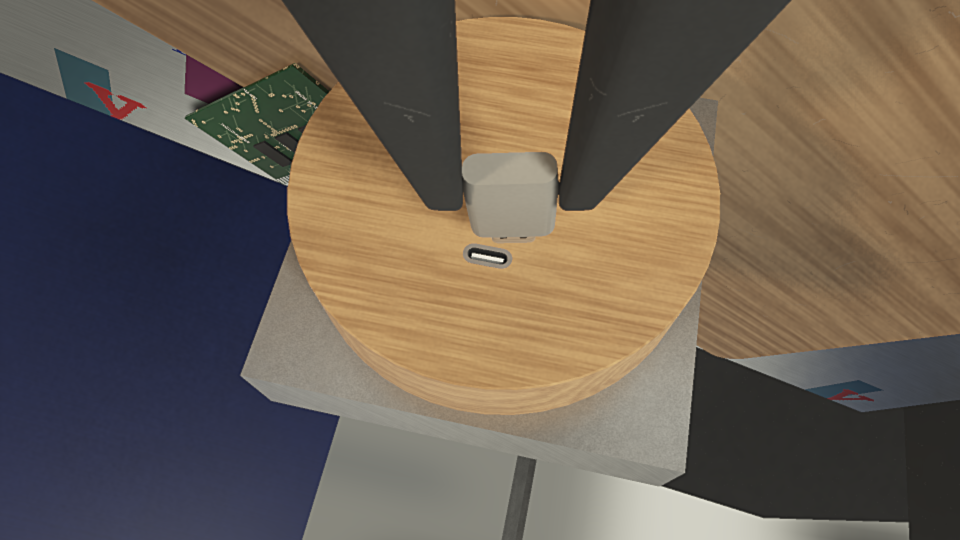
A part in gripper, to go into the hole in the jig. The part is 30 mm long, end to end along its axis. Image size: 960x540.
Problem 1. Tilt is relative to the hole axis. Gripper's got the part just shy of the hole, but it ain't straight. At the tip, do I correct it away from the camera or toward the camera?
Toward

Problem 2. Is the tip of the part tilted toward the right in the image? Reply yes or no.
yes

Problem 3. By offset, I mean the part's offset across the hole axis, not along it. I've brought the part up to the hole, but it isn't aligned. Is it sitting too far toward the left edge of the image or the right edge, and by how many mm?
The right edge, 5 mm

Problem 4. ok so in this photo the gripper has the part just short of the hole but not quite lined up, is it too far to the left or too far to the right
too far to the right

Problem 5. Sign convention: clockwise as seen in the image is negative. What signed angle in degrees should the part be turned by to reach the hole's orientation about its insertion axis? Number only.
-12.1

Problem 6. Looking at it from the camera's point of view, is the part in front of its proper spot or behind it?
front

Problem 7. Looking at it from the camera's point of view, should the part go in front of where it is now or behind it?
behind
